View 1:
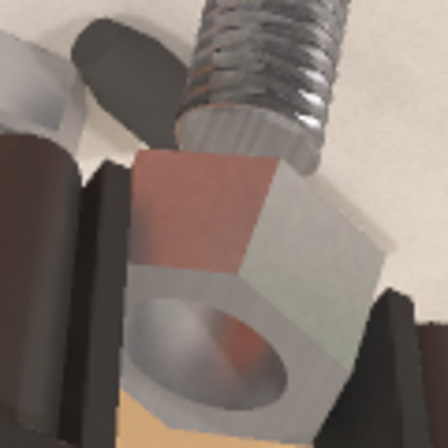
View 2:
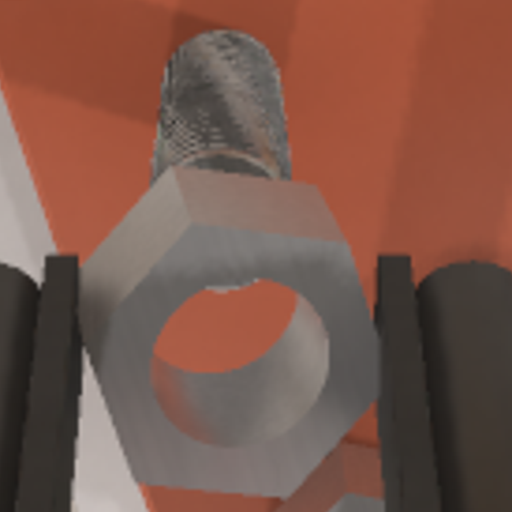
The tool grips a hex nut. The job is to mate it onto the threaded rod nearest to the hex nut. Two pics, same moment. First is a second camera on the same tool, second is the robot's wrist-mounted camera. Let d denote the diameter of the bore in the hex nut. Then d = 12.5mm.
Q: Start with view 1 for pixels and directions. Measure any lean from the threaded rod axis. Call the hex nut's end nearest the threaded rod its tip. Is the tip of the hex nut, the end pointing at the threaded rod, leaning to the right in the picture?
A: Yes
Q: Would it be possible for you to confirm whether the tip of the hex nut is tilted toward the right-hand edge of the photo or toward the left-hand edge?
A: It is tilted toward the right-hand edge.
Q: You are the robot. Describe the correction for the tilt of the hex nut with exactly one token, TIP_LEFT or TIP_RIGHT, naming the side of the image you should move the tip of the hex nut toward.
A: TIP_LEFT
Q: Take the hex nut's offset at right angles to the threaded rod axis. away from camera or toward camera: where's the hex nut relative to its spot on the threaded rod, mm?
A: toward camera, 2.1 mm
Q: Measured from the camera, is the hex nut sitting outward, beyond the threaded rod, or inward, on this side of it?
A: Inward
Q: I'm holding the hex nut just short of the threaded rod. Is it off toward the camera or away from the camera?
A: It's off toward the camera.
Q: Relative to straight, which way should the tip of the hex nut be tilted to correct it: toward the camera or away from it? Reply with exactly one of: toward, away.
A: toward
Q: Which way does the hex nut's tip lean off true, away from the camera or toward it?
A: Away
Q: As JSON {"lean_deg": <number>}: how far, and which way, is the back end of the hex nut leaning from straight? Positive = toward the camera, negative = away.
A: {"lean_deg": 7.8}
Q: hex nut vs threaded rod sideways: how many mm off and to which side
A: 1.3 mm, right
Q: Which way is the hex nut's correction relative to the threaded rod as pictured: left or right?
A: Left
